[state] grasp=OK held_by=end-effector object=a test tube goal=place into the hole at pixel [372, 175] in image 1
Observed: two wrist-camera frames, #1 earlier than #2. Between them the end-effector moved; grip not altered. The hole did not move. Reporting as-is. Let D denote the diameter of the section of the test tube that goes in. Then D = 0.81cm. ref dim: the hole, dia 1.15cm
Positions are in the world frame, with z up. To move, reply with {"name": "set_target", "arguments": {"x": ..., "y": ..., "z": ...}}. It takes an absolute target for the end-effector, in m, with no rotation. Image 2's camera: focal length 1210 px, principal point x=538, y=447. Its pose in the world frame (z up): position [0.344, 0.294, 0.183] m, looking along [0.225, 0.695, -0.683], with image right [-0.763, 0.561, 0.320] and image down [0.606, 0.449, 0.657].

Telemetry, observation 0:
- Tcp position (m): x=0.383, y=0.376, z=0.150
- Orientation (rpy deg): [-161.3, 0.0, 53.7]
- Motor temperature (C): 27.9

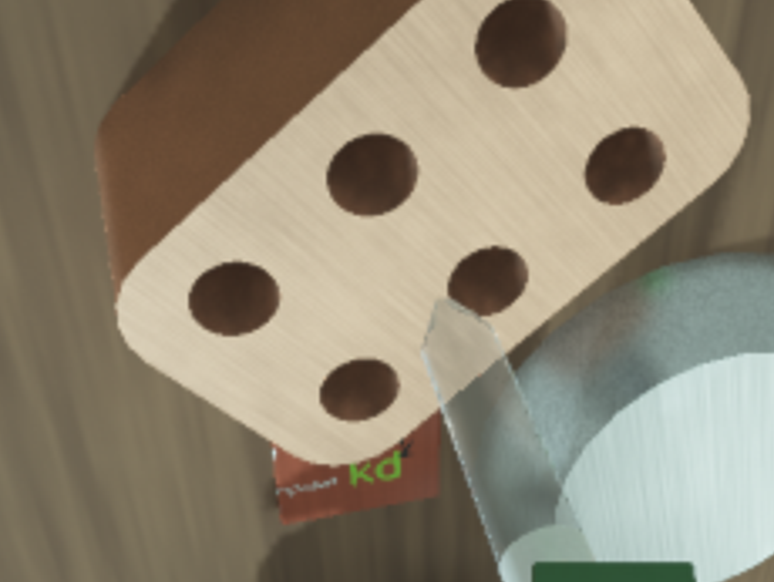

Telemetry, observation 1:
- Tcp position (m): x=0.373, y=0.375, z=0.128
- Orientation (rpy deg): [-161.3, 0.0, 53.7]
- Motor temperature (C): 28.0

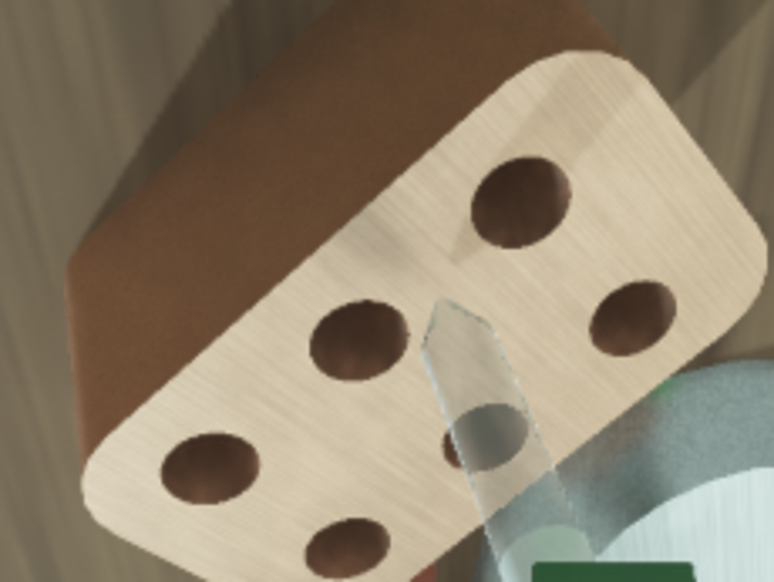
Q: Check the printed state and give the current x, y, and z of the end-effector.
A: x=0.373, y=0.375, z=0.128
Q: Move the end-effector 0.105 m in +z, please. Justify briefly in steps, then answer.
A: Now at x=0.373, y=0.375, z=0.128
Move by x=0.000, y=0.000, z=0.105
x: 0.373 + 0.000 = 0.373
y: 0.375 + 0.000 = 0.375
z: 0.128 + 0.105 = 0.233
Answer: {"name": "set_target", "arguments": {"x": 0.373, "y": 0.375, "z": 0.233}}
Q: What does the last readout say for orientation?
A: [-161.3, 0.0, 53.7]
